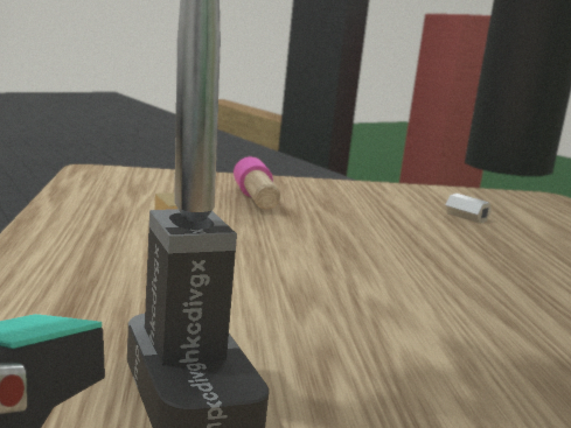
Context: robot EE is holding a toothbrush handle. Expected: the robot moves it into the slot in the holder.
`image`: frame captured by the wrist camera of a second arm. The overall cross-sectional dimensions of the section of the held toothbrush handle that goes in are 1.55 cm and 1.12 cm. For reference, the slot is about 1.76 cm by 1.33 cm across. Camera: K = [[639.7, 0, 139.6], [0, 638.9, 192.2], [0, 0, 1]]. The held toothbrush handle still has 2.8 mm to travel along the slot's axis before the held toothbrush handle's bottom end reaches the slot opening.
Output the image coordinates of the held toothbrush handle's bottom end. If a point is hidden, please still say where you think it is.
x=193, y=216
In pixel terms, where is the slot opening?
x=191, y=220
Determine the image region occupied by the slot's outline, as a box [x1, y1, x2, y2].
[169, 212, 214, 229]
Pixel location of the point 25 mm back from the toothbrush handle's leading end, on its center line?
x=195, y=138
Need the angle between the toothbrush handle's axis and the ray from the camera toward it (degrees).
71
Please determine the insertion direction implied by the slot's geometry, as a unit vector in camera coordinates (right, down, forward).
[-0.04, 0.96, 0.27]
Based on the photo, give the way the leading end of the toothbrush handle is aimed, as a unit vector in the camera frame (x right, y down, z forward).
[0.00, 0.96, 0.29]
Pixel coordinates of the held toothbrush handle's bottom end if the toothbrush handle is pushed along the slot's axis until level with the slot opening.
x=193, y=225
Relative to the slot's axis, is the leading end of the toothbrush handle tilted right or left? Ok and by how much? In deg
2° right
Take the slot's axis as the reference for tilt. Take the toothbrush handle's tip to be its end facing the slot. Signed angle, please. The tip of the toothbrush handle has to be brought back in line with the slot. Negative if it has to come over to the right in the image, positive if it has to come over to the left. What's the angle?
2°
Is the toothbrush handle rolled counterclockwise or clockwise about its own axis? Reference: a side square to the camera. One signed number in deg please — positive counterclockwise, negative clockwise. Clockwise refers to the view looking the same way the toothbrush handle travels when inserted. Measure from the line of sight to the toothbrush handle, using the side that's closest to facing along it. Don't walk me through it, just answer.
+18
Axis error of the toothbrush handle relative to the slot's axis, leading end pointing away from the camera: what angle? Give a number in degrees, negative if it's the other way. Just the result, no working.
+1
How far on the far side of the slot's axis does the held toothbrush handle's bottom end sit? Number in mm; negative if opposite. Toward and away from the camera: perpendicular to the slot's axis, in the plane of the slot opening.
-4.5
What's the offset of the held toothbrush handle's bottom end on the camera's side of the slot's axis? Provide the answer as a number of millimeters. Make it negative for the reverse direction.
+4.5
